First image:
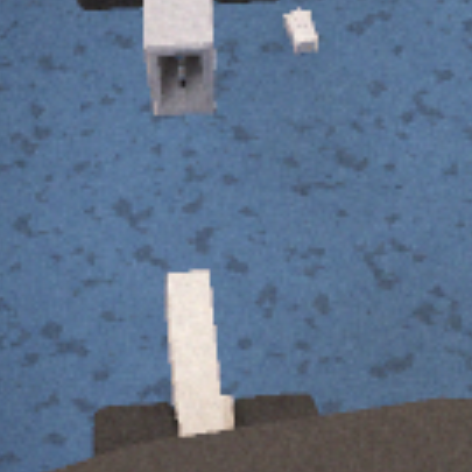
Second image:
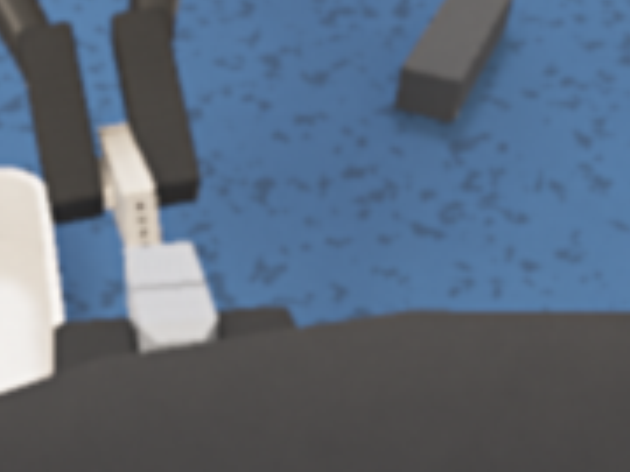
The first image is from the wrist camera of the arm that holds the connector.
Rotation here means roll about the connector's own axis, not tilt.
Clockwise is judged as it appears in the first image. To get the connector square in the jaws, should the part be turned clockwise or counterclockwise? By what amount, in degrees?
0°
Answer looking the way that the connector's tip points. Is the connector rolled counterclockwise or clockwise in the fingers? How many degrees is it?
0°
